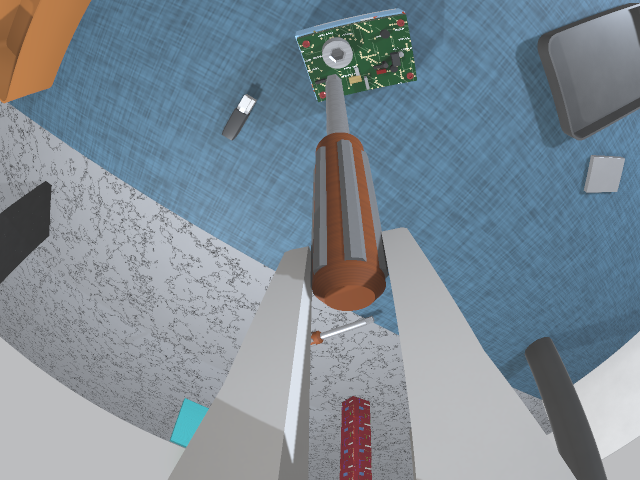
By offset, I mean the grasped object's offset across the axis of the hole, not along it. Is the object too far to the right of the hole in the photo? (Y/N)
N

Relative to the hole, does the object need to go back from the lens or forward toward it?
Forward toward the lens, 3.9 mm.

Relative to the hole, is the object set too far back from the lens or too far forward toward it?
Too far back from the lens, 3.9 mm.
